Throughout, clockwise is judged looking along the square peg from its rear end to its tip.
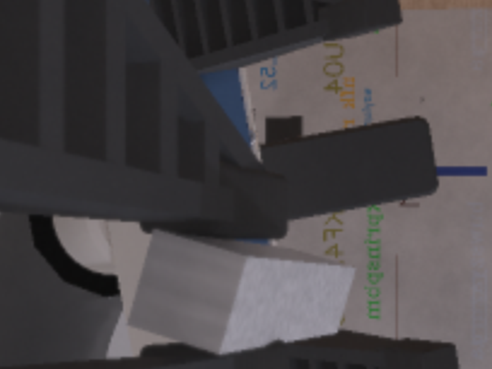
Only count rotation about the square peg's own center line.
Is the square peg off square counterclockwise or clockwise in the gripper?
Clockwise
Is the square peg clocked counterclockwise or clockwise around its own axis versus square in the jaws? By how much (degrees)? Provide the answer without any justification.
Clockwise, 16°
